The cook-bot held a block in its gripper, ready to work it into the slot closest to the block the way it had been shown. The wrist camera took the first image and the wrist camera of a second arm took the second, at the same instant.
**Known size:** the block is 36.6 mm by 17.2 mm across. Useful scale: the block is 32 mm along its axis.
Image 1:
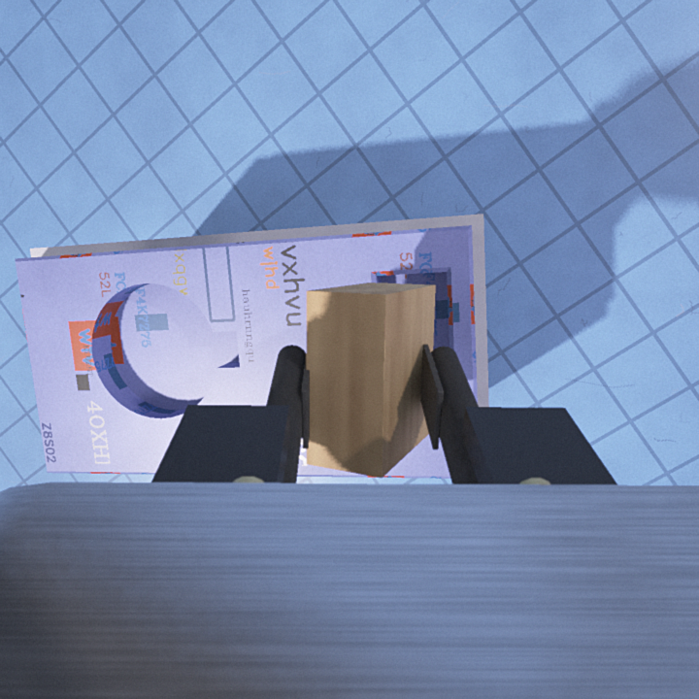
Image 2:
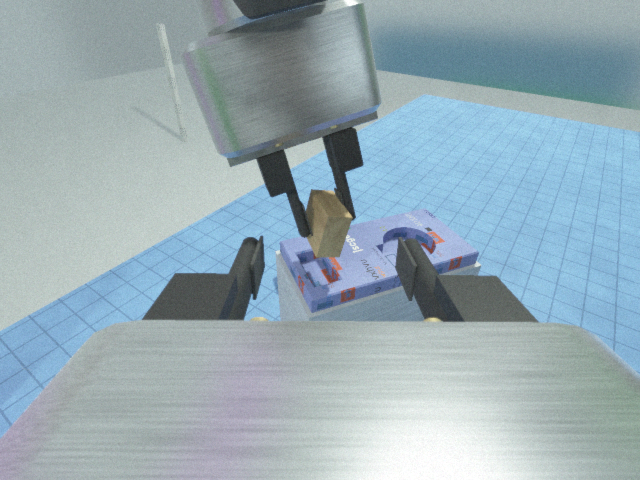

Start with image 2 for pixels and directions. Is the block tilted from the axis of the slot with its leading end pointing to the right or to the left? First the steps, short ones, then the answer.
Leading end at (319, 242)
30 mm back along its center line: (330, 205)
If it were straight, that would be at (320, 206)
The difference has a component of 9.7 px to the right
At about 1.5 px/mm, that's 9.7 / 1.5 = 6.5 mm
Its back end leans asin(6.5 / 30) = 13° that way, so its leading end points to the left
So: Left
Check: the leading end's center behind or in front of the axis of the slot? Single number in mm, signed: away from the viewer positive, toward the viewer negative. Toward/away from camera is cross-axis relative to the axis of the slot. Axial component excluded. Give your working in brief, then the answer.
Leading end at (319, 242), slot at (317, 265)
Gap along the axis ≈ 21.5 mm
Pushed straight in, it lands at (319, 265)
Its miss has a component of 0.6 px away from the viewer
Scale that way ≈ 0.87 px/mm
Offset = 0.6 / 0.87 = 0.7 mm
So: +0.7
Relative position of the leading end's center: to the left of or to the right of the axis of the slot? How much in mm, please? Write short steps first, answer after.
Leading end at (319, 242), slot at (317, 265)
Gap along the axis ≈ 21.5 mm
Pushed straight in, it lands at (319, 265)
Its miss has a component of 1.9 px to the right
Scale that way ≈ 1.33 px/mm
Offset = 1.9 / 1.33 = 1.4 mm
So: 1.4 mm right
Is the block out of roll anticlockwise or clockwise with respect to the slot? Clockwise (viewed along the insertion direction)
Clockwise
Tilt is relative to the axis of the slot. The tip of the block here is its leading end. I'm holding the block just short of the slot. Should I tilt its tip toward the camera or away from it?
Away from the camera.
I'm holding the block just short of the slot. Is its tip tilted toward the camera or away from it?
Toward the camera.
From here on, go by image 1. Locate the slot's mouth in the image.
(413, 343)
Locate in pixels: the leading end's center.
(399, 357)
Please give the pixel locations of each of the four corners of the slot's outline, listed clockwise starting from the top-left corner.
(375, 276), (446, 271), (451, 410), (383, 411)
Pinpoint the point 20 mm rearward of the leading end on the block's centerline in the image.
(367, 372)
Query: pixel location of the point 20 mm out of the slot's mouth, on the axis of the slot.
(406, 356)
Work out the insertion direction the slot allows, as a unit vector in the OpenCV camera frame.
[0.20, -0.17, 0.97]
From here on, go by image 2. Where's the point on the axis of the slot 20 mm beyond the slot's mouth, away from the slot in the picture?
(317, 244)
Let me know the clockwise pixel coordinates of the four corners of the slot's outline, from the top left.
(296, 253), (319, 247), (340, 278), (314, 285)
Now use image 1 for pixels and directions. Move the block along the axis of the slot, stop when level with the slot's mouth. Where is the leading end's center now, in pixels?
(408, 343)
